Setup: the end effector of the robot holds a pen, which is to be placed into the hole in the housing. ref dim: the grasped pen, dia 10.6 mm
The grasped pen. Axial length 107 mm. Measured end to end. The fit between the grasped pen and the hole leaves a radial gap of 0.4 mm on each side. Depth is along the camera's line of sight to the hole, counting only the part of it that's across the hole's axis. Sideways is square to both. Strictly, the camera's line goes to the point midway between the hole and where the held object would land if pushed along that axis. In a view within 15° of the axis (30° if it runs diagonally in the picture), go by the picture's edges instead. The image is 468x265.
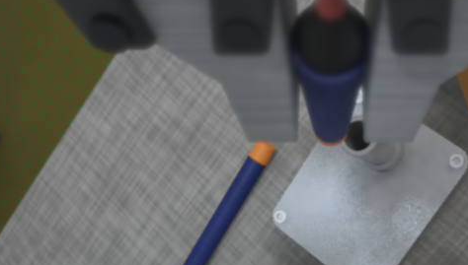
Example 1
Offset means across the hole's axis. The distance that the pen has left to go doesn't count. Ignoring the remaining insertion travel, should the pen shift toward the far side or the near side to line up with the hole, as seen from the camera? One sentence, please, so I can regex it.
It should shift toward the far side.

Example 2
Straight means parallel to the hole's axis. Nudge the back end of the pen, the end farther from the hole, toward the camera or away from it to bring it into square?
Away from it

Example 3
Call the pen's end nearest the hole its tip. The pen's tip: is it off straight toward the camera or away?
Away, by 18°.

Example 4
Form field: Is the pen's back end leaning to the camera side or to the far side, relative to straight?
The back end leans 18° to the camera side.

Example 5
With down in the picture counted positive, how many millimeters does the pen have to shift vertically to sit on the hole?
-2.7 mm
